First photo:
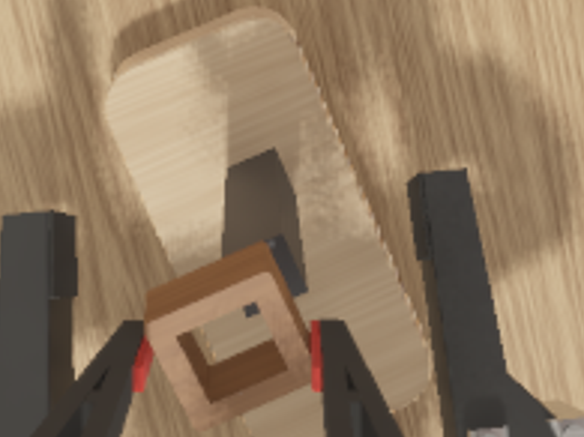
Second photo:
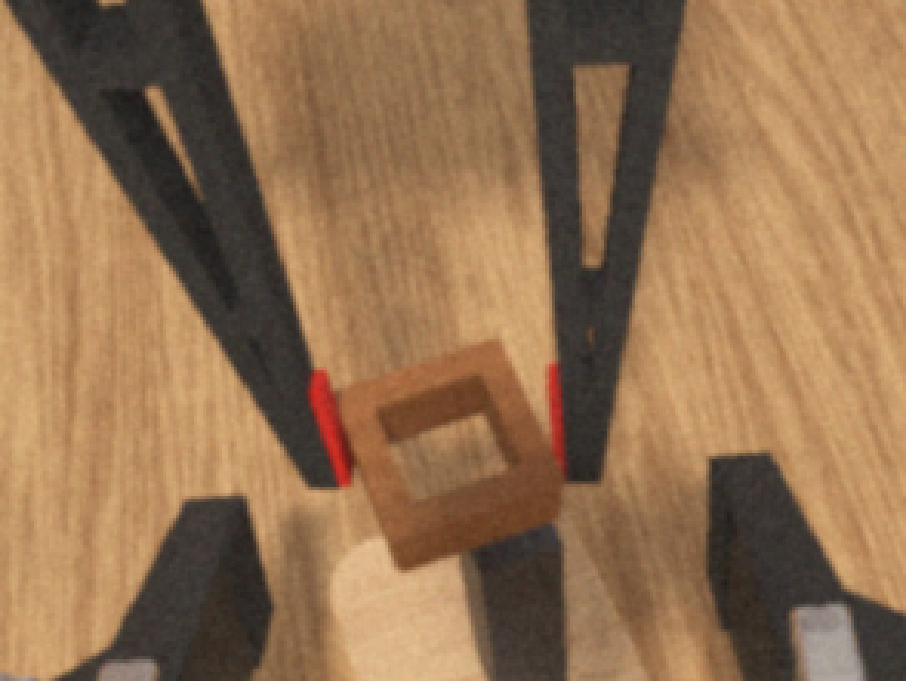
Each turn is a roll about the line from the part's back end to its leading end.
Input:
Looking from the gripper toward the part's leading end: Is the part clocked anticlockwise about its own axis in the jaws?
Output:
Yes

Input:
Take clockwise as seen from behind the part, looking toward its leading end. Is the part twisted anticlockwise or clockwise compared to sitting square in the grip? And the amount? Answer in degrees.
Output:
Anticlockwise, 23°

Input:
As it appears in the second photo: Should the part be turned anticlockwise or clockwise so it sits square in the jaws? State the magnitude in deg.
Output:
Clockwise, 23°

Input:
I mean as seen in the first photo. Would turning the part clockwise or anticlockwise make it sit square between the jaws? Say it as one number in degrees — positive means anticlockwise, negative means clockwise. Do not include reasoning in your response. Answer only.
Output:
-23
